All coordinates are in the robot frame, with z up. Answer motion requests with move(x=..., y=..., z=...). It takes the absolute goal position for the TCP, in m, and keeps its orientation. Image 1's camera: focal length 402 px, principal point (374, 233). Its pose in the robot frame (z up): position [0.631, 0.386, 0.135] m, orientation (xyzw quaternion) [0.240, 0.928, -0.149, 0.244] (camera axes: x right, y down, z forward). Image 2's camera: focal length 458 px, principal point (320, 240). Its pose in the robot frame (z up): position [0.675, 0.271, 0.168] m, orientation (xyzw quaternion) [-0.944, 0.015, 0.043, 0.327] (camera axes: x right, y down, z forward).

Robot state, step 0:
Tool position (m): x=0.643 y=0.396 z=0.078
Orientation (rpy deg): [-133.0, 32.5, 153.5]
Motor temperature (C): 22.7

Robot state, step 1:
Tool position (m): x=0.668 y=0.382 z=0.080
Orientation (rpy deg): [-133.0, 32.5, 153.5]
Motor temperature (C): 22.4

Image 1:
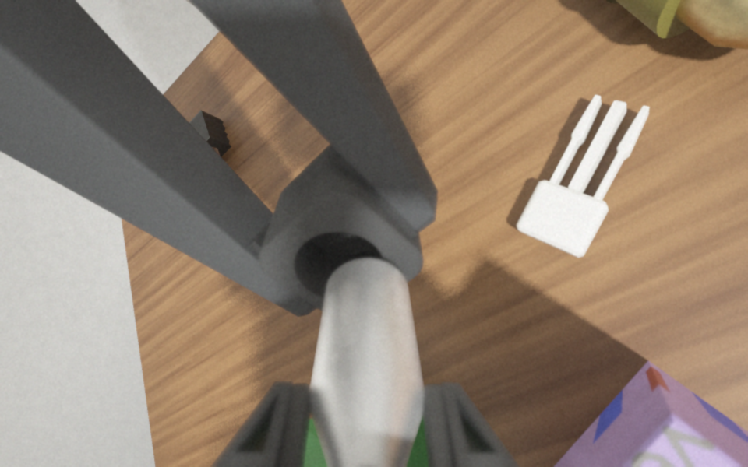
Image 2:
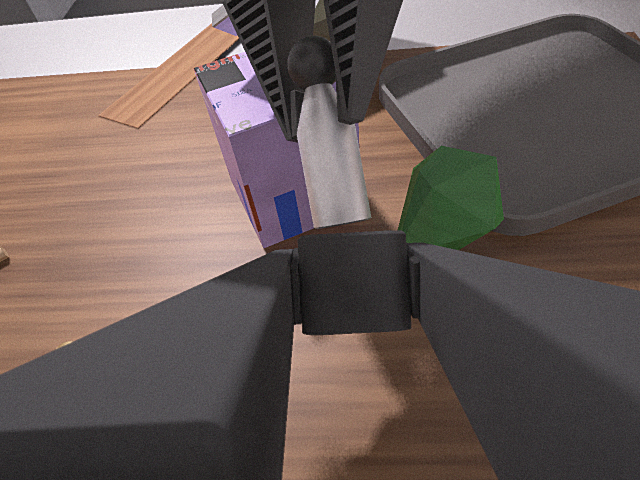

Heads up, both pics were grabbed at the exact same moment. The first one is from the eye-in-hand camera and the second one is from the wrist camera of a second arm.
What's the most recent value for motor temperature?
22.4 C
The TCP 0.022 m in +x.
move(x=0.690, y=0.382, z=0.080)
